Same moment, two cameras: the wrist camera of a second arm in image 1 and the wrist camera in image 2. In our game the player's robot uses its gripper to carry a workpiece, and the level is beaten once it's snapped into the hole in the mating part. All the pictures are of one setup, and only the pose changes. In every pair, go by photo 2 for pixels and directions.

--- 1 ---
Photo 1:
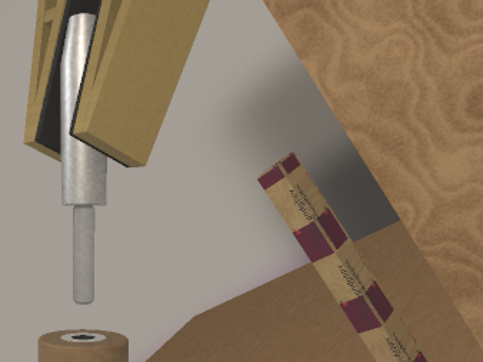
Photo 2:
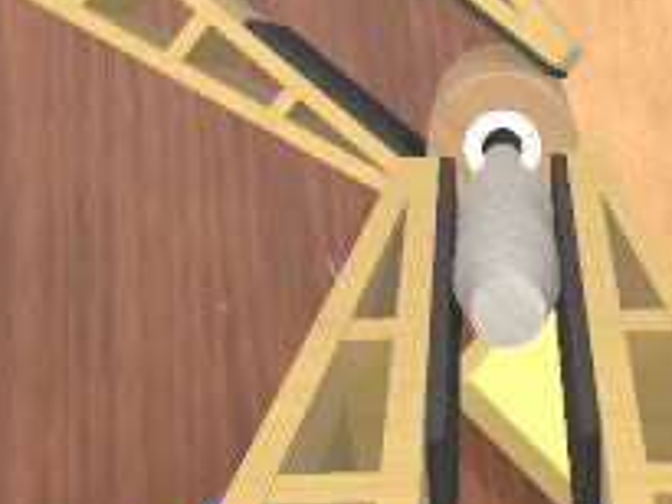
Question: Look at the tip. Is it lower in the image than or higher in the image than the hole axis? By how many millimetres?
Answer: 0.0 mm

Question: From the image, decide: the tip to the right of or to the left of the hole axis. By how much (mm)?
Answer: 0.0 mm

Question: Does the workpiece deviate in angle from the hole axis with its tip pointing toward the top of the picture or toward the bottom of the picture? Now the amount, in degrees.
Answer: 0°
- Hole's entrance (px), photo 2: [502, 147]

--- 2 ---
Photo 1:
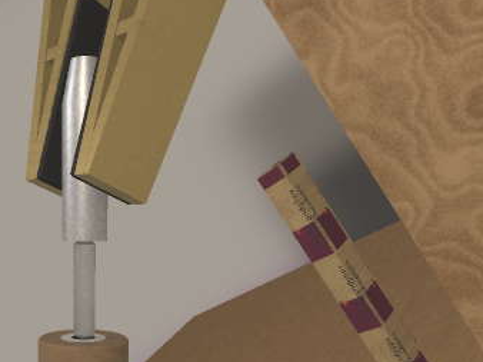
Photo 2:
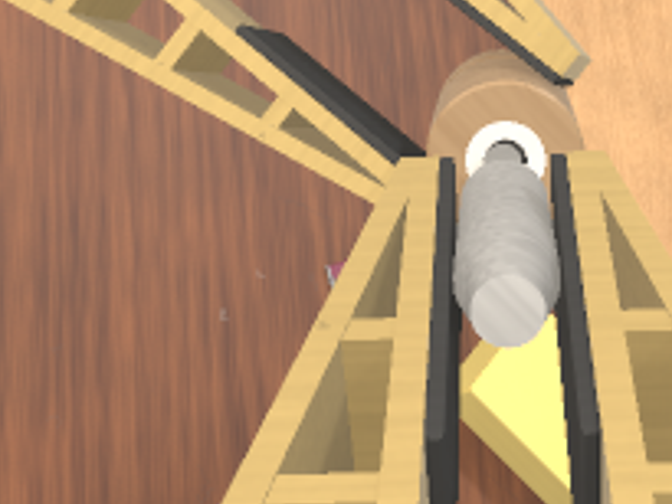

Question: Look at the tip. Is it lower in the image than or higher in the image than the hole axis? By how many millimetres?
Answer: 0.0 mm

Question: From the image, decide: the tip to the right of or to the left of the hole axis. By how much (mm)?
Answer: Left, 0.3 mm

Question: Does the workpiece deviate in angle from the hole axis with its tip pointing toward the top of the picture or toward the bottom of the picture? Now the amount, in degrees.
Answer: 0°
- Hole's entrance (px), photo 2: [505, 160]

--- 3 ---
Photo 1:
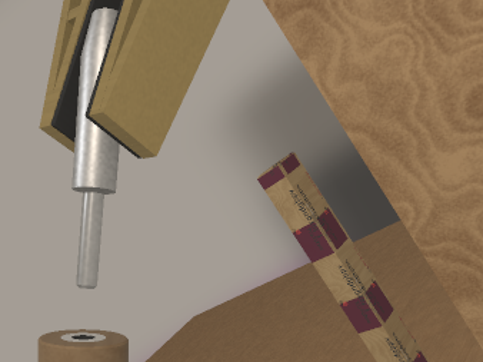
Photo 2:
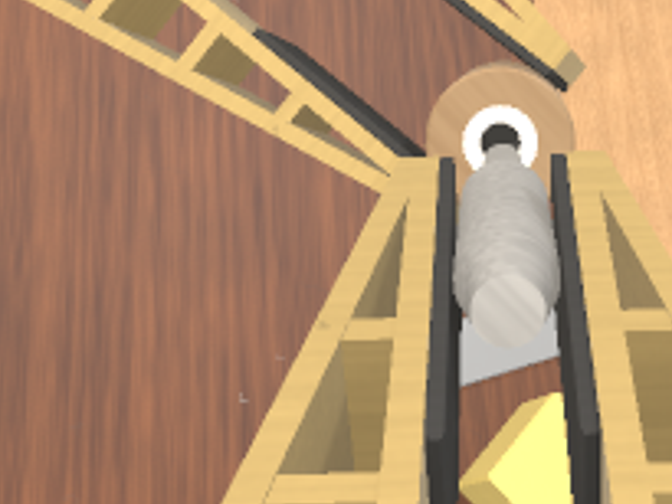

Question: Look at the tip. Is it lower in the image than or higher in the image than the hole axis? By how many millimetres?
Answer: Lower, 1.0 mm

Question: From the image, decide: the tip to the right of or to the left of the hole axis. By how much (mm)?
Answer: Right, 0.4 mm

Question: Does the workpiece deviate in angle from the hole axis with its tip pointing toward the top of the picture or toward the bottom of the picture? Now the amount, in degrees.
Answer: Up, 6°
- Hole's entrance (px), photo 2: [500, 142]
